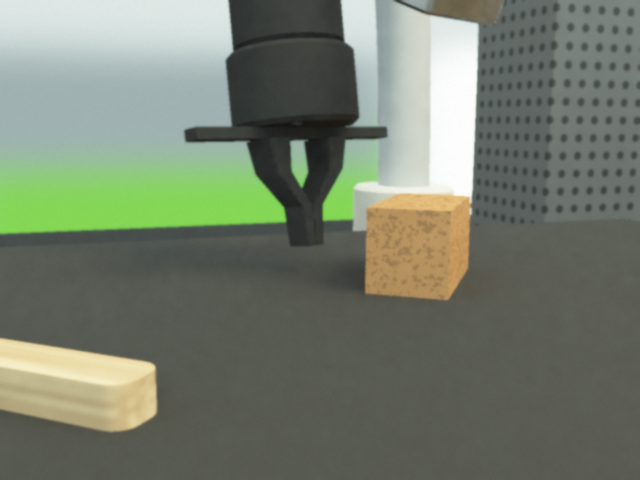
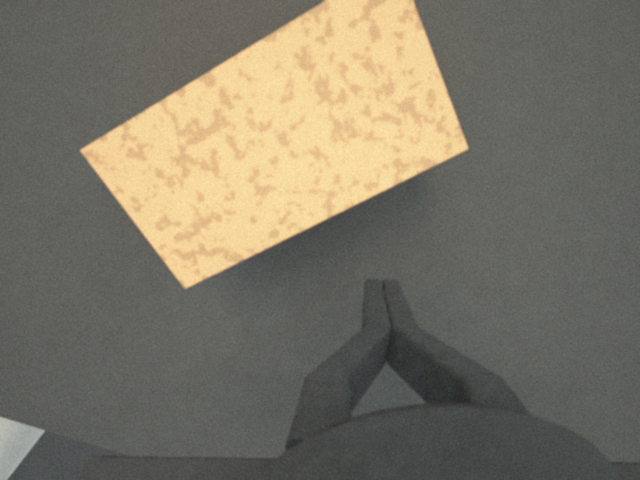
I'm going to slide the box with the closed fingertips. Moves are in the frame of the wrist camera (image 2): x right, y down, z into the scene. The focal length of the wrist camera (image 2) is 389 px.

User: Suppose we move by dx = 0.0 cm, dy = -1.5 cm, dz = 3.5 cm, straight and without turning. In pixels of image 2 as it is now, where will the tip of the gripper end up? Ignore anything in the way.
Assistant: [366, 249]

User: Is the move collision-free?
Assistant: No
